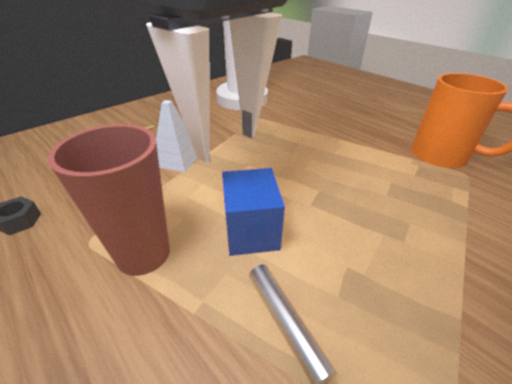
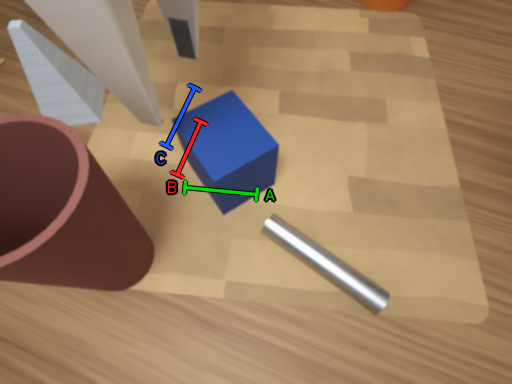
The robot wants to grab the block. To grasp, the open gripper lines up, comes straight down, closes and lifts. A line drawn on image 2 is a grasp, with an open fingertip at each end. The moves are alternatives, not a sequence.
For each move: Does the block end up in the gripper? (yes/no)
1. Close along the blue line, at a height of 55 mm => no
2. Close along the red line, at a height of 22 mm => no
